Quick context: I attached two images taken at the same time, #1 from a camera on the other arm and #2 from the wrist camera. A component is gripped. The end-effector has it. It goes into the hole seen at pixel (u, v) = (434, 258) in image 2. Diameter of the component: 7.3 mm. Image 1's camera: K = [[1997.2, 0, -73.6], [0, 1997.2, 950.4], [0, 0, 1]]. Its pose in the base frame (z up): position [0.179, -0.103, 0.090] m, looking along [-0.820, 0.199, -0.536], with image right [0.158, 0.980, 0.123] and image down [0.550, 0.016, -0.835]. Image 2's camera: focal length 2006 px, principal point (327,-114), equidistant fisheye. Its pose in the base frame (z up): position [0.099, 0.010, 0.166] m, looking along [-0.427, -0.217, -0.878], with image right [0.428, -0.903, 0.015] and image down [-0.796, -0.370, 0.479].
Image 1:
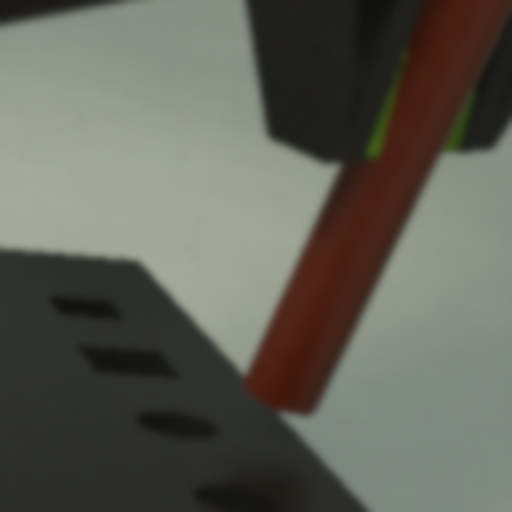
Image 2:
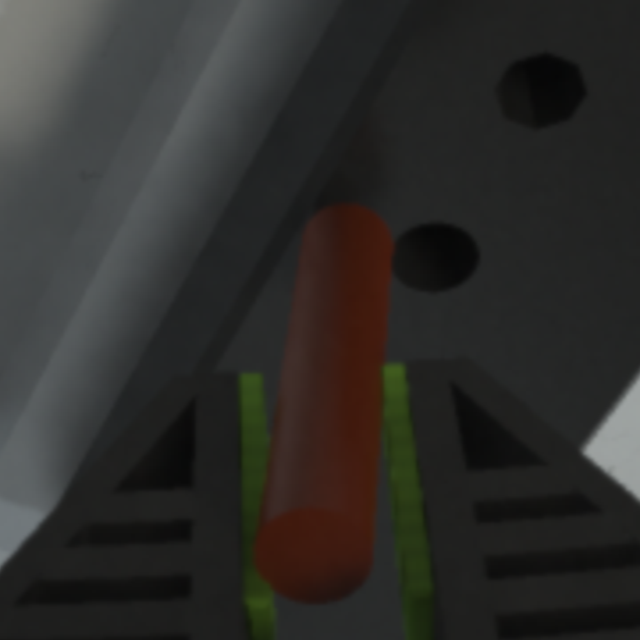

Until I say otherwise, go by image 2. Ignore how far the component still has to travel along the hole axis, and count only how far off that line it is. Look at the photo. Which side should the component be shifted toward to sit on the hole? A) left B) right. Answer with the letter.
B
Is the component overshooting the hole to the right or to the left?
left
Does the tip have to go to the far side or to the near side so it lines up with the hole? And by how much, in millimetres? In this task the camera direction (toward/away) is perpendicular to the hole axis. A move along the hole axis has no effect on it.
5.1 mm to the far side
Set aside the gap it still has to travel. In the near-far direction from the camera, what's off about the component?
It's too near the camera.
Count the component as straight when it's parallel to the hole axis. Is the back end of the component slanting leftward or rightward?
It slants leftward.
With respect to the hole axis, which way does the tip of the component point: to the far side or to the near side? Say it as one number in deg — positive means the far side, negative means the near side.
13
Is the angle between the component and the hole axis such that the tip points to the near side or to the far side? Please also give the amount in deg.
13° to the far side
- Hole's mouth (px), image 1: (177,424)
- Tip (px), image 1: (280,394)
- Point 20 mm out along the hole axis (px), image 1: (222,196)
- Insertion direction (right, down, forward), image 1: [-0.12, 0.84, 0.54]
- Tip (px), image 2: (347,244)
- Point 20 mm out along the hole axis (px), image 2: (449,422)
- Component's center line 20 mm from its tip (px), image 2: (334,364)
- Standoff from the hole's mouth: 3.8 mm
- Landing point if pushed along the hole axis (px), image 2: (346,215)
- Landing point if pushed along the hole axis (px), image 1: (271,435)
